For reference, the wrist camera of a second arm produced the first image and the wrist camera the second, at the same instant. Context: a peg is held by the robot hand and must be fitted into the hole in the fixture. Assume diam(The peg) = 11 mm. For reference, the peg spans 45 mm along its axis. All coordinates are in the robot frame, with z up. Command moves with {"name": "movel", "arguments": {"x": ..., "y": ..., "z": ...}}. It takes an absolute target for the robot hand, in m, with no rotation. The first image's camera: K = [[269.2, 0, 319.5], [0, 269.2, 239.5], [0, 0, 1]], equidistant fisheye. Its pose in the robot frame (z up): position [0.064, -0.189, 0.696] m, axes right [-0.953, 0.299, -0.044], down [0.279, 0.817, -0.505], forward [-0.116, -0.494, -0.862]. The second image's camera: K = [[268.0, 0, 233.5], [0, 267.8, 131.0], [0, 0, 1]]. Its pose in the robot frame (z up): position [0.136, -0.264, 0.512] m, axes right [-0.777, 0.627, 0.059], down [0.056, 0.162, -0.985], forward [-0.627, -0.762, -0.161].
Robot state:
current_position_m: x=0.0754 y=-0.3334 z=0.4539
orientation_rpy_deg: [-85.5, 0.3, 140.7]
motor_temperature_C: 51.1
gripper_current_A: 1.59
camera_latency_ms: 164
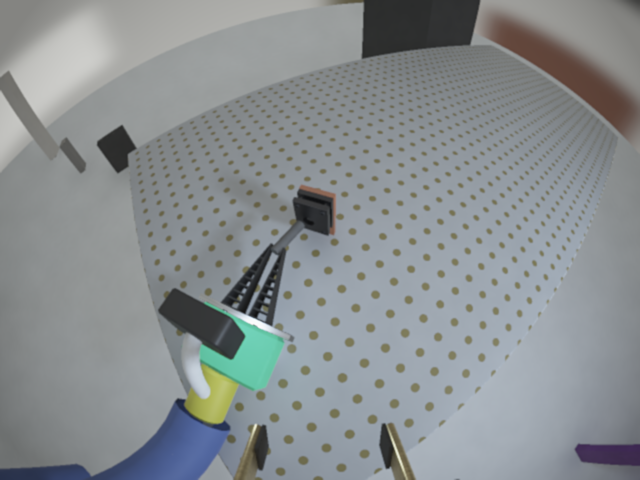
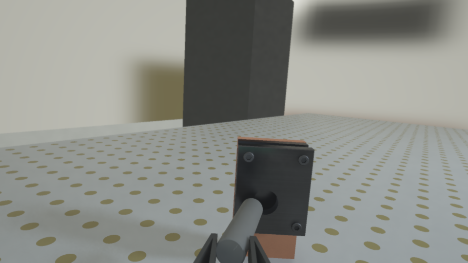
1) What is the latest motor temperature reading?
51.1 C
